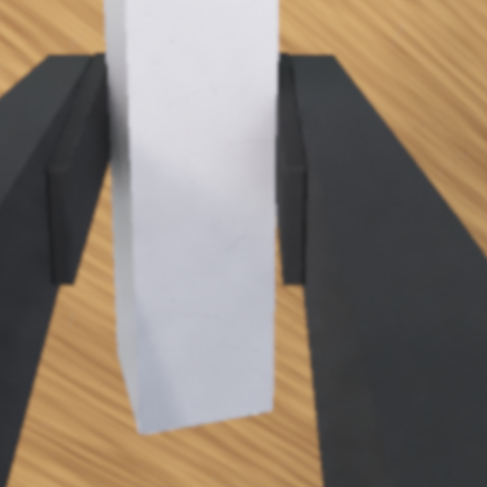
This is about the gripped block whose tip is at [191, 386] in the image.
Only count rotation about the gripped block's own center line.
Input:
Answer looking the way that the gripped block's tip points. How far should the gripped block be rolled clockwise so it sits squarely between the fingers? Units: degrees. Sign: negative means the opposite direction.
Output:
15
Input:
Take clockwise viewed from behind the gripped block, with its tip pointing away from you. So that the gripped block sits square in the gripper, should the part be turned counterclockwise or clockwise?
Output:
clockwise
